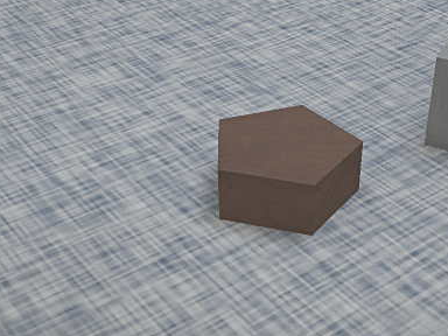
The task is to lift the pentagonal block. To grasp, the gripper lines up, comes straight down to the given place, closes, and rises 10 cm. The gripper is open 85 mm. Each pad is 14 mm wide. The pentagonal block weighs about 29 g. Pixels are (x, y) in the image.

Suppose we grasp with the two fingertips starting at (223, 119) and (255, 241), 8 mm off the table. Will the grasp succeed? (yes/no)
yes
